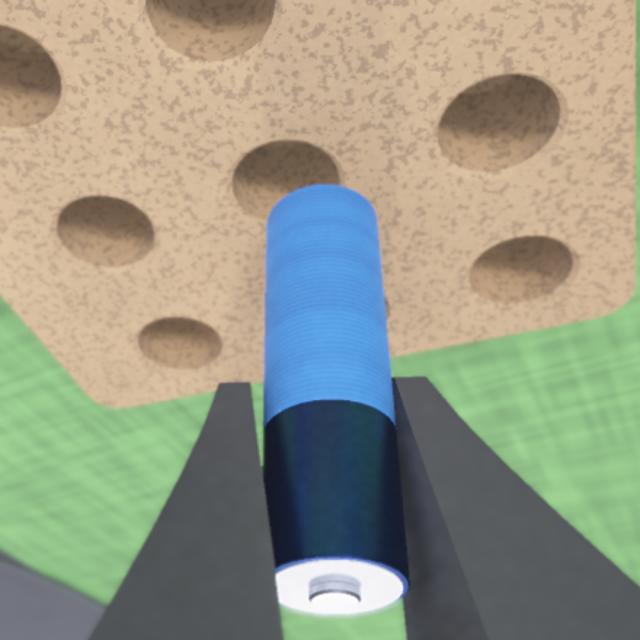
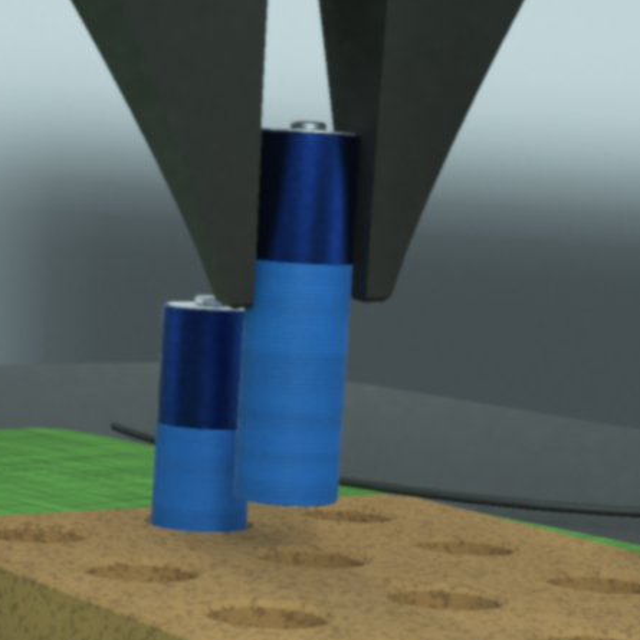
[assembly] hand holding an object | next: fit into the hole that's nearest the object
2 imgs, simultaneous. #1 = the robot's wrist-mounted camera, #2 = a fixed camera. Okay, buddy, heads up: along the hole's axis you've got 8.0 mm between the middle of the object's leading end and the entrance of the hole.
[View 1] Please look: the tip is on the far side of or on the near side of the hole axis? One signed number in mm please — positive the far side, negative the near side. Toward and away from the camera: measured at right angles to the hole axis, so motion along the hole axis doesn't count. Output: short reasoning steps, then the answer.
View 1: tip at (321, 225), hole at (285, 187)
View 2: tip at (285, 499), hole at (312, 556)
Let g be the gap along the axis, d the offset away from view 1's camera, and s the offset to the right in view 1
s ≈ 4.7 mm
In view 1 it looks 4.8 mm out along the axis: 0.66 g + 0.75 d - 0.02 s = 4.8
In view 2 it looks 7.5 mm out along the axis: 0.98 g + 0.17 d - 0.07 s = 7.5
Solving: g = 8.1 mm, d = -0.6 mm
So: -0.6
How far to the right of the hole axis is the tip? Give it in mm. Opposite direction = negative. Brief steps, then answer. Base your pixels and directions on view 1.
Tip at (321, 225), hole at (285, 187)
Gap along the axis ≈ 8.0 mm
Pushed straight in, it lands at (319, 183)
Its miss has a component of 34.5 px right
Scale that way ≈ 7.42 px/mm
Offset = 34.5 / 7.42 = 4.6 mm
So: 4.6
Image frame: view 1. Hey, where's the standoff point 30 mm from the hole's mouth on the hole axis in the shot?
(285, 362)
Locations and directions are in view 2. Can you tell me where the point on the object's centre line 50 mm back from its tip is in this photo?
(307, 131)
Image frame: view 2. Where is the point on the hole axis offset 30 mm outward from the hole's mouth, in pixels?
(325, 339)
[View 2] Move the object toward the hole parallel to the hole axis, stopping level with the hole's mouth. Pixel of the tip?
(281, 557)
